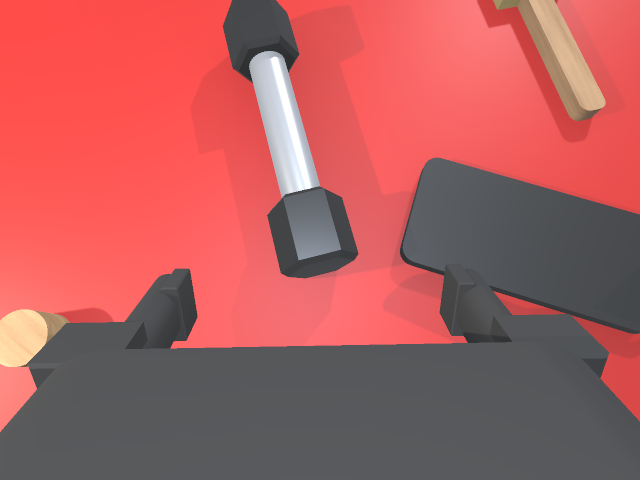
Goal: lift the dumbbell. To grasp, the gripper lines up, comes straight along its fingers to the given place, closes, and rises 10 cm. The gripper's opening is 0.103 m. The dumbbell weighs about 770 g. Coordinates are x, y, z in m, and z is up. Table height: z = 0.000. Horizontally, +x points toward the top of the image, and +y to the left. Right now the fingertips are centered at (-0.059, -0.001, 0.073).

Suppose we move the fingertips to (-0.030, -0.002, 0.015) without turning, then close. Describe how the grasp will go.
It swings in the fingers, since they grip too far from its center of mass.
